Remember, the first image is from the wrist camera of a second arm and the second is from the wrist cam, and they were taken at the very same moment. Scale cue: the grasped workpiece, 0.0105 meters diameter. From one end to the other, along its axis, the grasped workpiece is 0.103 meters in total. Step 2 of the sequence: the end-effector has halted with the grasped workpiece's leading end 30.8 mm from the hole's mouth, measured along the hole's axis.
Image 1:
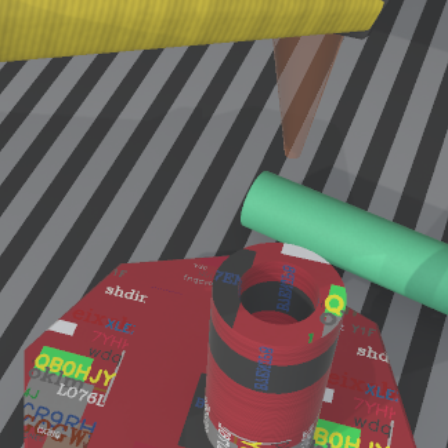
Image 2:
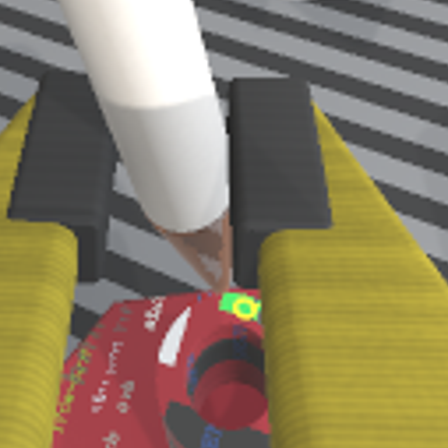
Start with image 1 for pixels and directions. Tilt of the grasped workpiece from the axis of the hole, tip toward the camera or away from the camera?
Toward
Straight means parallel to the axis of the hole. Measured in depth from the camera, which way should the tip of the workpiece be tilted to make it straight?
Away from the camera
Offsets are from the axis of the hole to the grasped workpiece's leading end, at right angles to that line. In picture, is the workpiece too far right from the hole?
No
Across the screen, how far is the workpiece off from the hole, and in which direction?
0.9 mm to the left
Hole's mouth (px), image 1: (278, 292)
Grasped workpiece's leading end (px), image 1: (292, 154)
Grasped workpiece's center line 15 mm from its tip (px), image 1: (304, 59)
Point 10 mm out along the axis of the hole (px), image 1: (284, 252)
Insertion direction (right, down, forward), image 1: [0.06, 0.66, 0.75]
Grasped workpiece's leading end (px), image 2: (221, 286)
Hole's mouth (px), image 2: (230, 374)
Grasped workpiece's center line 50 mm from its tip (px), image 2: (136, 29)
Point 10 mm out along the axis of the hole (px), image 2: (228, 346)
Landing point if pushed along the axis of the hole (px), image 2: (230, 381)
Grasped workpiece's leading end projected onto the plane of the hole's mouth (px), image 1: (272, 291)
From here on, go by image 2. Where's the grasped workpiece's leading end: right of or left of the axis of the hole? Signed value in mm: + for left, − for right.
0.1
